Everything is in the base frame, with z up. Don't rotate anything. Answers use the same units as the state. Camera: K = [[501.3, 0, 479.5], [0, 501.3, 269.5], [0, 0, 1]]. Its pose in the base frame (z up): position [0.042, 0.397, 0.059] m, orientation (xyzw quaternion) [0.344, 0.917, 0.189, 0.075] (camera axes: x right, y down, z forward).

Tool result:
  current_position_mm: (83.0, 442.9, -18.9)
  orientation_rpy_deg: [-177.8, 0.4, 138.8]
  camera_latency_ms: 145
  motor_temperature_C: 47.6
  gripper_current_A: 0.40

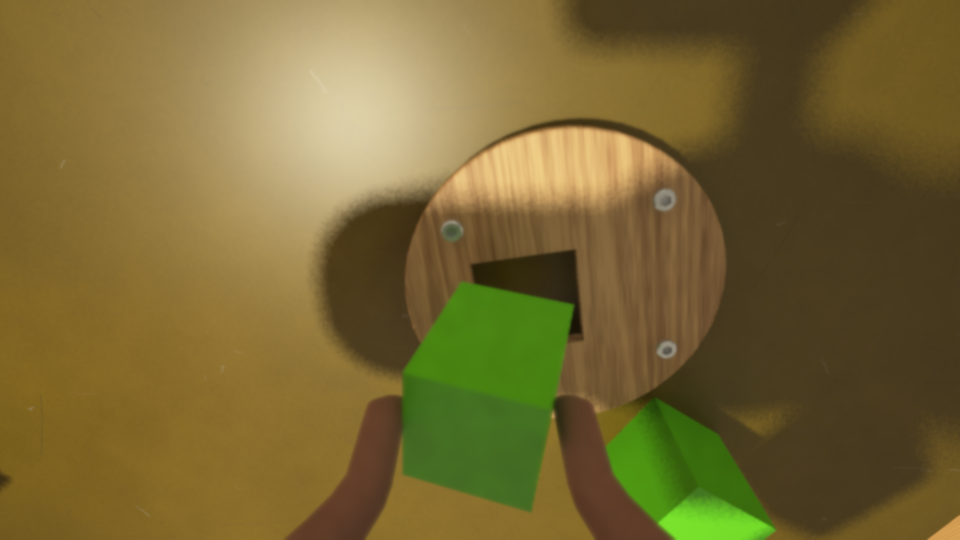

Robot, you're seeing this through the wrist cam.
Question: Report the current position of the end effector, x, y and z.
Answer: (83.0, 442.9, -18.9)
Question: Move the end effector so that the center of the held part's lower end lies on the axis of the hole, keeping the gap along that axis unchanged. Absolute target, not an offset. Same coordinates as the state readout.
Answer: (76.7, 443.3, -18.9)
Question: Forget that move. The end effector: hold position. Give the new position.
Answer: (83.0, 442.9, -18.9)
